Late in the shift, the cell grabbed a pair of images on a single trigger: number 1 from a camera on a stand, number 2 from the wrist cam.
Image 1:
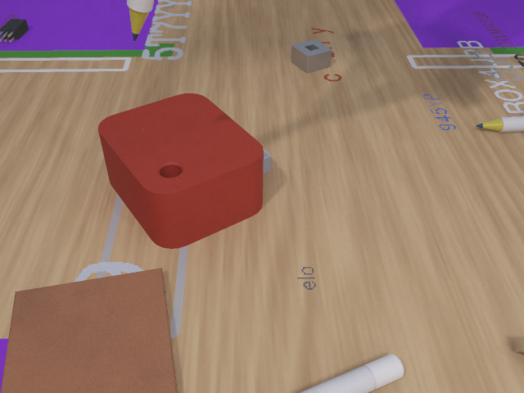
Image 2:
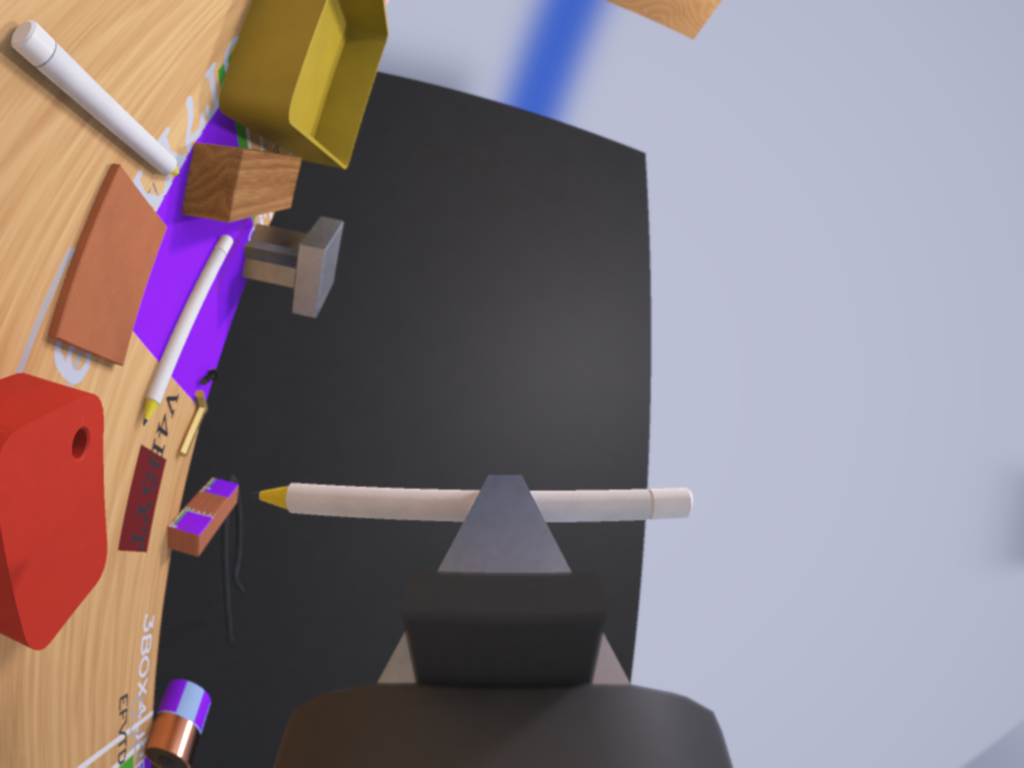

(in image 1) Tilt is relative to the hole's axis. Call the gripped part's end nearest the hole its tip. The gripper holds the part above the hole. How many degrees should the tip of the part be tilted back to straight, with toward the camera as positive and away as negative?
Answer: +9.6°
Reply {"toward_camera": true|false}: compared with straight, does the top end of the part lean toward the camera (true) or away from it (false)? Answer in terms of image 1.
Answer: {"toward_camera": true}
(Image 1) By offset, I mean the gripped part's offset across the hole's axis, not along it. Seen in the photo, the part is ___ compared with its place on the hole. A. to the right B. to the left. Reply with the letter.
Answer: B
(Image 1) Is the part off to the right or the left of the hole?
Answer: It's off to the left.
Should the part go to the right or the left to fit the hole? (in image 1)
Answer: It should go to the right.
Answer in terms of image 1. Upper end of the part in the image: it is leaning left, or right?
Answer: right
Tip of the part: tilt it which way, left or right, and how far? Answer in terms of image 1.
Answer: 14.9° to the right
